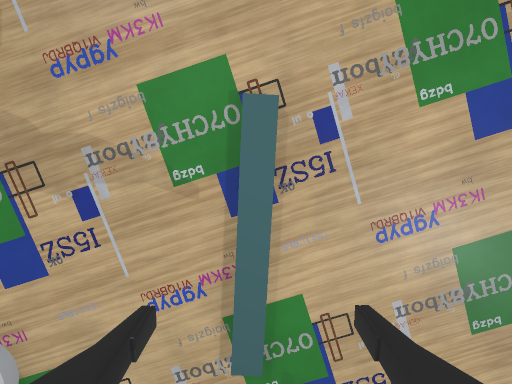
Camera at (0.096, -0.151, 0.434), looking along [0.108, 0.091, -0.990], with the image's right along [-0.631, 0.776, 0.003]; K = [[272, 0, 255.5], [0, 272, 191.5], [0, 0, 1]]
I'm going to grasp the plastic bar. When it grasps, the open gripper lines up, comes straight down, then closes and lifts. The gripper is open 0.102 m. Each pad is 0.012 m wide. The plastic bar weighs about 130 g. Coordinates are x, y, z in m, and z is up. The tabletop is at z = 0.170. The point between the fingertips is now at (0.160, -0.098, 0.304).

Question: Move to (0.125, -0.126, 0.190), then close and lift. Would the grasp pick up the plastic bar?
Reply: No

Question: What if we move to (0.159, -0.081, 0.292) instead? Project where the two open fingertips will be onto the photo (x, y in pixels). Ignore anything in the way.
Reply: (190, 319) and (370, 318)

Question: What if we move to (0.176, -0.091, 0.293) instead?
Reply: (157, 331) and (337, 331)
